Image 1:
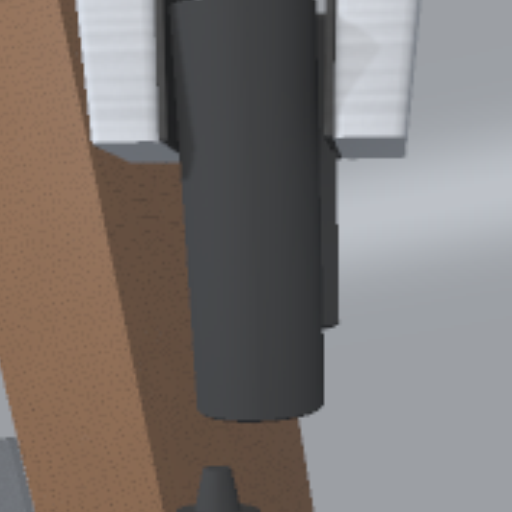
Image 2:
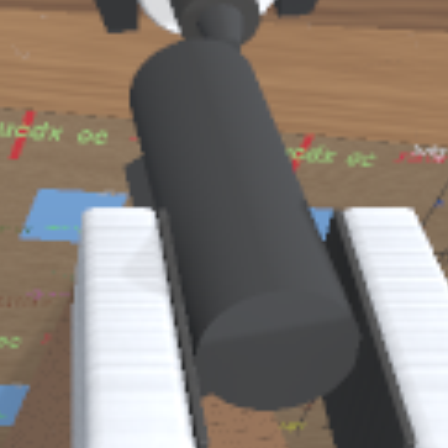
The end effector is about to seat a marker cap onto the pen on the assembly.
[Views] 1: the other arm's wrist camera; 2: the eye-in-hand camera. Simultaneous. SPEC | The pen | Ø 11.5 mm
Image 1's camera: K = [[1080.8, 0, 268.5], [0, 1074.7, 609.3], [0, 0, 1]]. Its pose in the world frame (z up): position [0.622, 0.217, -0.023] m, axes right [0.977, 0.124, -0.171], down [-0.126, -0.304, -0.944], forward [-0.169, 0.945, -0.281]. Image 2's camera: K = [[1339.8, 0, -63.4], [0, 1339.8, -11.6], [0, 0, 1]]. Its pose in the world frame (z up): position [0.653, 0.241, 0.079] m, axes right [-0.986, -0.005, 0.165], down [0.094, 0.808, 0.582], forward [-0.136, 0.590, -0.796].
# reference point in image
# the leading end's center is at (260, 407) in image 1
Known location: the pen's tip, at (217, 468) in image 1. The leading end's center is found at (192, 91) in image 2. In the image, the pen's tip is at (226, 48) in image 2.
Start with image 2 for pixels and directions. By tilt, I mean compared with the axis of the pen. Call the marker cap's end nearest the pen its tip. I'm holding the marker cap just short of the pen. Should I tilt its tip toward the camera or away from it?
Toward the camera.
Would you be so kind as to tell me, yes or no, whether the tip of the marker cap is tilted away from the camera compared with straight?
Yes
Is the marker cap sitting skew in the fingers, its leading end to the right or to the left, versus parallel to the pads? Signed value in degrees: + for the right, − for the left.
-1
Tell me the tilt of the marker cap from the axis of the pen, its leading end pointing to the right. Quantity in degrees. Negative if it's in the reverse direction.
-3
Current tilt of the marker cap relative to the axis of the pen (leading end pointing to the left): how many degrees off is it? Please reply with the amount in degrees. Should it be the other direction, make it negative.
+3
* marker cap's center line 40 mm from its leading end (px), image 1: (243, 30)
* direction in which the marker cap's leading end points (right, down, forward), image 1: [0.04, 0.92, 0.40]
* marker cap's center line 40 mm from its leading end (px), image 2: (271, 333)
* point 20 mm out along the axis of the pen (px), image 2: (257, 164)
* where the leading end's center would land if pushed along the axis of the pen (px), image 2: (183, 51)
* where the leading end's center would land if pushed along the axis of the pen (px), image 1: (261, 468)
